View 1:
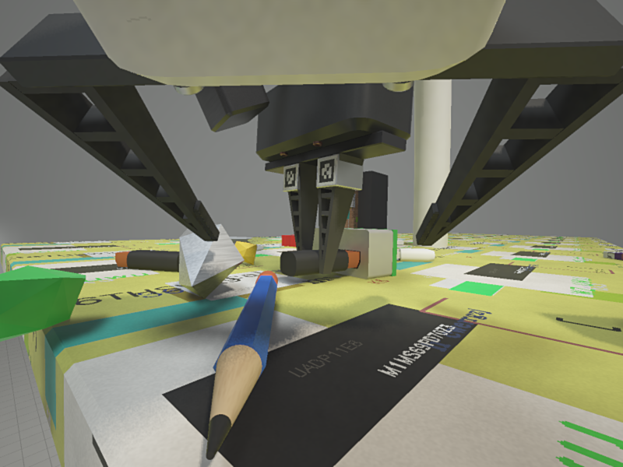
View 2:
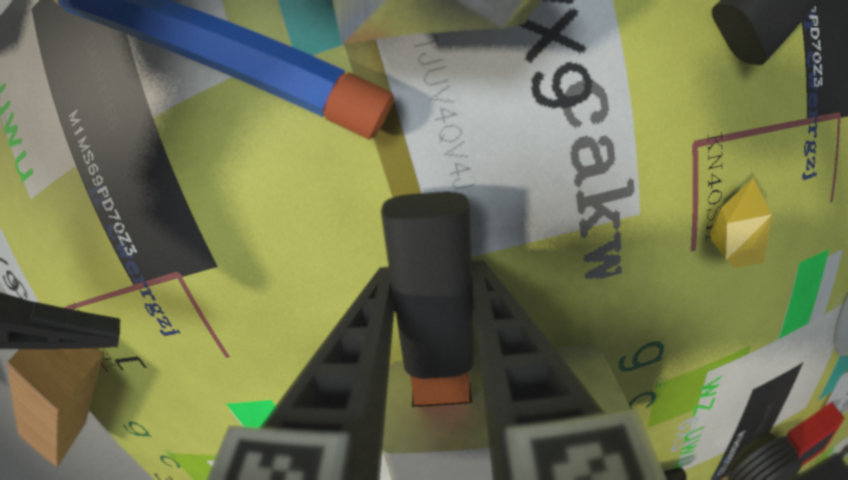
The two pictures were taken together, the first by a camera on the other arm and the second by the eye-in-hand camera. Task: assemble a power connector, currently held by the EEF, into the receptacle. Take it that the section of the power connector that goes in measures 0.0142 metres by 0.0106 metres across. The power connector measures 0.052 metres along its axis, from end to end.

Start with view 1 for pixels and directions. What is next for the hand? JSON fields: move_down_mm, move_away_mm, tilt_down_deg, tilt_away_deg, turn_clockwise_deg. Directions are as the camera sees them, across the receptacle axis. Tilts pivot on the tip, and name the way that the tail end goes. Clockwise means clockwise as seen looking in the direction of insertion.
{"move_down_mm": 0.4, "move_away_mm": 0.1, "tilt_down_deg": 0, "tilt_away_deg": 0, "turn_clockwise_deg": 0}
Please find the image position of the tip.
(351, 258)
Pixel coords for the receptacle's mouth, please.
(352, 259)
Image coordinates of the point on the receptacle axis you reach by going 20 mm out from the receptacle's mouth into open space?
(330, 261)
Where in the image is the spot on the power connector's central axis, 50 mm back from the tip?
(291, 263)
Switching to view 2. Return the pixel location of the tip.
(441, 389)
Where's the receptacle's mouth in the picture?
(441, 388)
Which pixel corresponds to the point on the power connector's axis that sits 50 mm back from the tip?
(425, 215)
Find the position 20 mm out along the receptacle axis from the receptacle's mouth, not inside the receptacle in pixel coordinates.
(436, 332)
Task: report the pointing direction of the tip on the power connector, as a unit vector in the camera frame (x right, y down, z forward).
[0.08, 0.90, 0.43]
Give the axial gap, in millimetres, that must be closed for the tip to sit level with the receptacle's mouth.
0.2 mm
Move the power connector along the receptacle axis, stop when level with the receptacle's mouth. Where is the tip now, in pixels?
(441, 389)
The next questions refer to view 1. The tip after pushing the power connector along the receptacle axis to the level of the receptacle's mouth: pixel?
(352, 258)
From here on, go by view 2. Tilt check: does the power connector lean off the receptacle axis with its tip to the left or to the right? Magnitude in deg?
0 deg
